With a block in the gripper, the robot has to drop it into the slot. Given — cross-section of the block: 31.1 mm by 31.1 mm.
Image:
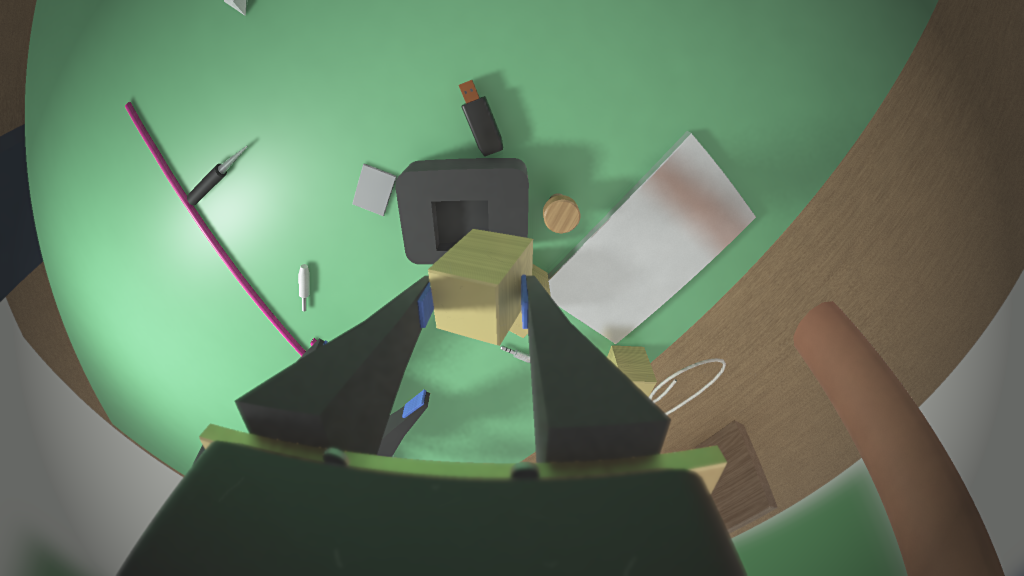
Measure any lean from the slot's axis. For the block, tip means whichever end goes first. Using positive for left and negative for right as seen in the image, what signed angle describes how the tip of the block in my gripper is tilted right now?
-21°
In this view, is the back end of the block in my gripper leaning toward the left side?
Yes
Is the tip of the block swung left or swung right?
It's swung right.
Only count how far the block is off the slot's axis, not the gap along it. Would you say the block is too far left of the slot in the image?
No
